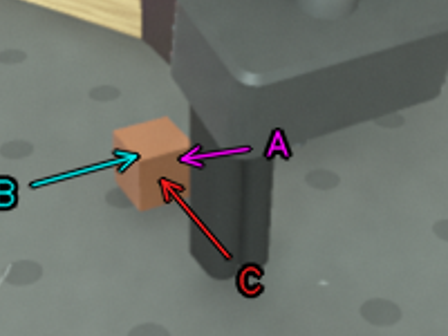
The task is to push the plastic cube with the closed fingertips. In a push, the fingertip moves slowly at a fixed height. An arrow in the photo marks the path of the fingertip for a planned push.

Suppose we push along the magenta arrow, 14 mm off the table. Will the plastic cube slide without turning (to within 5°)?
No.
